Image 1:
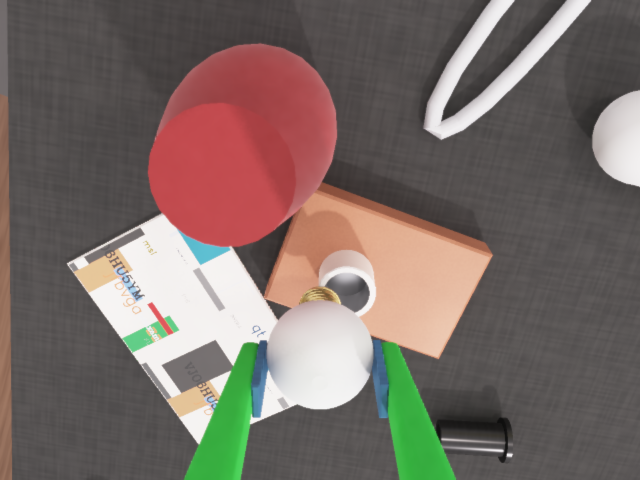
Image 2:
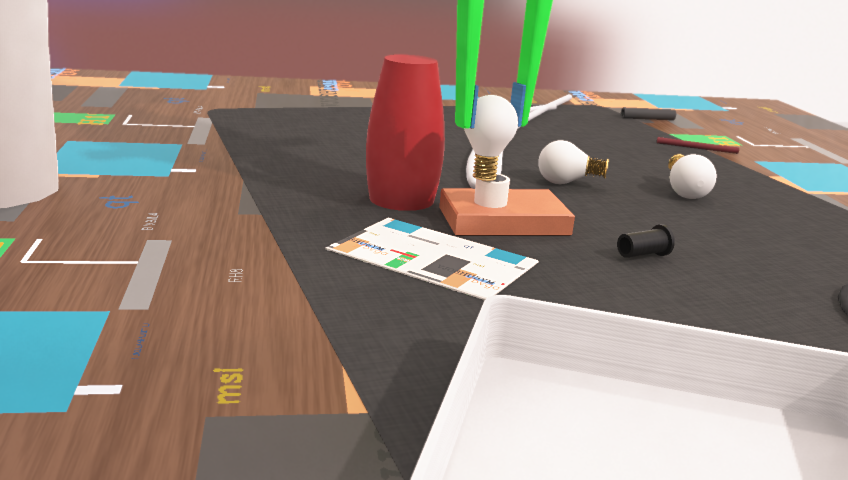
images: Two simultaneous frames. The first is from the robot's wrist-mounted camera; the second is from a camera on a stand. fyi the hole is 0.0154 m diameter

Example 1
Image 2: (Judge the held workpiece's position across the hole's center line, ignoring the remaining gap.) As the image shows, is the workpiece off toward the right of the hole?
No
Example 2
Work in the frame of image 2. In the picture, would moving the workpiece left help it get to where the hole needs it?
No
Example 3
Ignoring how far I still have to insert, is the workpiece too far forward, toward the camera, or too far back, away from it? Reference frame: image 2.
It's too far forward.
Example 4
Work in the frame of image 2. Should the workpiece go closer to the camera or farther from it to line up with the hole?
Farther
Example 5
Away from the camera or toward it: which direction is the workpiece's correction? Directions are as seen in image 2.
Away from the camera.
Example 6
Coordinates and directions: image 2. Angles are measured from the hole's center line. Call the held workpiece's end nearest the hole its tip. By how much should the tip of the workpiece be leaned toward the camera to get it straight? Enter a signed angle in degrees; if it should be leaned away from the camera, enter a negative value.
-2°
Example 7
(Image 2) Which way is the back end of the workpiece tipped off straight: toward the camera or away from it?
The back end is tipped away from the camera.
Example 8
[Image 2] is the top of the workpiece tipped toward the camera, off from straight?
no
